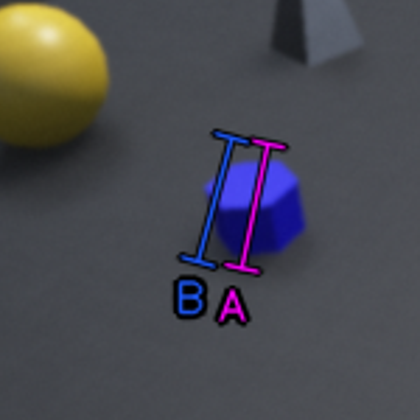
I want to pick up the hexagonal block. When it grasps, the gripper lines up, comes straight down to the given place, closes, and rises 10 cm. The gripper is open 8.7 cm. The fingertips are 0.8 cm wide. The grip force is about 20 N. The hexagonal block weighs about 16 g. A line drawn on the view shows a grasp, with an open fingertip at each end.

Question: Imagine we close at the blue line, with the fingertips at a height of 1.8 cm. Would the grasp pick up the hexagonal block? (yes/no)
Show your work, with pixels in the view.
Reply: Open fingertips: [231, 138] and [198, 261]
Way in: clear.
The fingers overlap it by 0.4 cm from their tips.
They meet a corner or a slope.
That's too steep for friction to hold.
Answer: no
